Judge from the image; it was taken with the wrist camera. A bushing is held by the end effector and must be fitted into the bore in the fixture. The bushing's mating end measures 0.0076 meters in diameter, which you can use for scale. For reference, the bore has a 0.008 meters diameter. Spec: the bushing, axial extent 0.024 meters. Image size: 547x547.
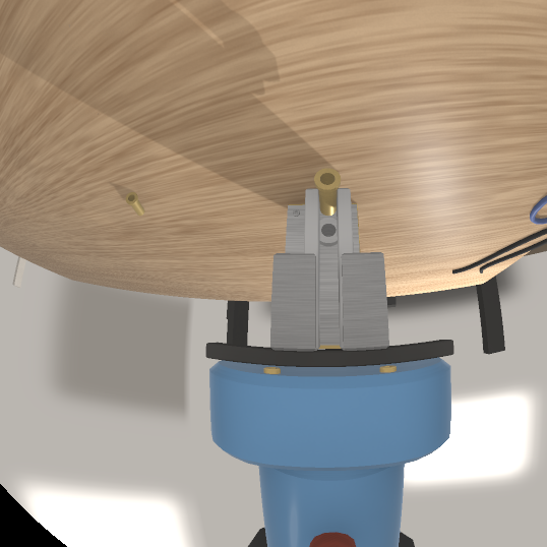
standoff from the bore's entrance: 26.1 mm
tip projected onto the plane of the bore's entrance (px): [328, 229]
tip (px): [328, 208]
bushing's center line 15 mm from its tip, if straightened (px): [328, 192]
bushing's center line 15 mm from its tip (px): [327, 190]
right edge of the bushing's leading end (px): [336, 208]
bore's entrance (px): [328, 230]
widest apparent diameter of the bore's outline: 15 px
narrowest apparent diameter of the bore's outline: 13 px
